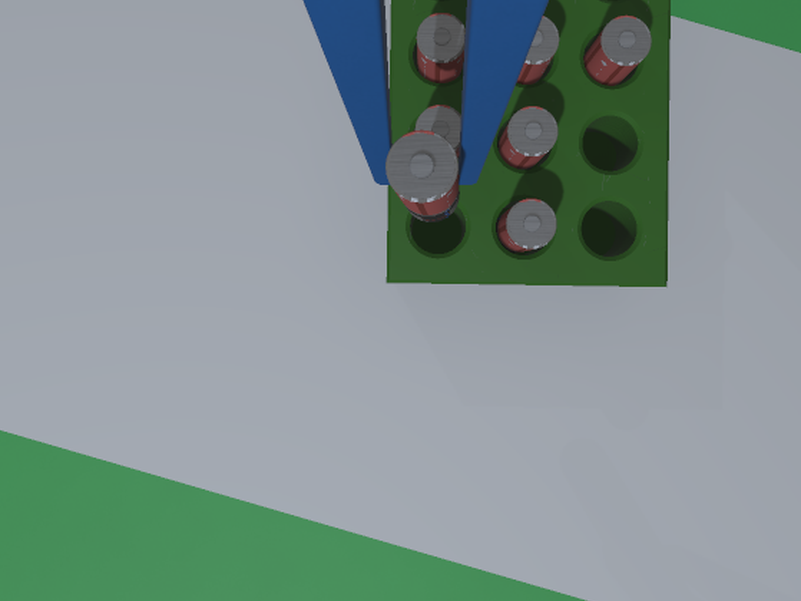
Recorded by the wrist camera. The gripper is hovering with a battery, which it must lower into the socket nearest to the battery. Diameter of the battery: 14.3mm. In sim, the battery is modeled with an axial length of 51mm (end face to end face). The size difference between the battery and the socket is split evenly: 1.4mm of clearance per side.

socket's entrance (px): (438, 225)
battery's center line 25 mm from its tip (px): (427, 182)
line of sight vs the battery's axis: 6.7°
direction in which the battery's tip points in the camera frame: [0.04, 0.03, 1.00]
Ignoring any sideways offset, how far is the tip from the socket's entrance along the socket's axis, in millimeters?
Unclear from nearly end-on: roughly 25 to 52 mm. A look from the side would help.
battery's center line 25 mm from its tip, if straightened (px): (432, 183)
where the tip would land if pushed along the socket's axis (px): (430, 207)
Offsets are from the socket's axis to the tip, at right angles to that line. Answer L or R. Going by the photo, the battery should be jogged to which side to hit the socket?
R
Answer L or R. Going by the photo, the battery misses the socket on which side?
L
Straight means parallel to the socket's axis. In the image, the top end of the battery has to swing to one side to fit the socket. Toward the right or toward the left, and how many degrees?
Toward the right, 2.5°
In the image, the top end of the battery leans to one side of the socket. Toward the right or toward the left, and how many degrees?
Toward the left, 2.5°
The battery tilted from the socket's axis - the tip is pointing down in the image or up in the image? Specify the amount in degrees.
1.0° down
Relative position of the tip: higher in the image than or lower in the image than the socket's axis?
higher
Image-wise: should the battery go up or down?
Down
